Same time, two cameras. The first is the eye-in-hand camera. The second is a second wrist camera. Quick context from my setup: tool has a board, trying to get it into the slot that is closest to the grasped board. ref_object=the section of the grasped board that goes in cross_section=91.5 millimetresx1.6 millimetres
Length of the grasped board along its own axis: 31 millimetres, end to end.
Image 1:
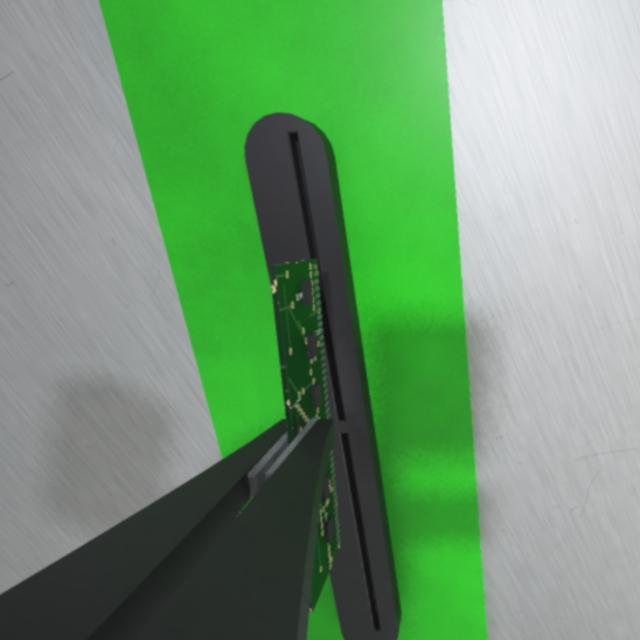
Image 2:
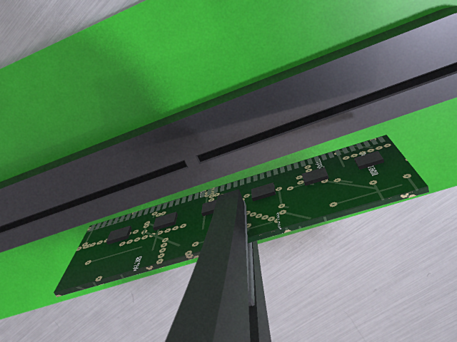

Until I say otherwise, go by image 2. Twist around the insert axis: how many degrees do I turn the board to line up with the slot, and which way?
4°, counterclockwise

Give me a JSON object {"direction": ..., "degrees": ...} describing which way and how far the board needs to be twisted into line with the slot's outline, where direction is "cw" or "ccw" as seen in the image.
{"direction": "ccw", "degrees": 4}

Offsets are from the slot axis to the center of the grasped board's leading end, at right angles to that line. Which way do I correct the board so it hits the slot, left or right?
right

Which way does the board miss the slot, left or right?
left

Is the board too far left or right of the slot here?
left

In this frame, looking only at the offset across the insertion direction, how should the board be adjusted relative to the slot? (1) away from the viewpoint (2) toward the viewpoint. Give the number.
2

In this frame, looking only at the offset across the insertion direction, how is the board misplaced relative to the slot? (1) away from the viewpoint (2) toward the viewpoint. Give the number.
1

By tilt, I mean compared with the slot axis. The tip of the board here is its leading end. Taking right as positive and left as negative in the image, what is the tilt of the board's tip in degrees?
-4°
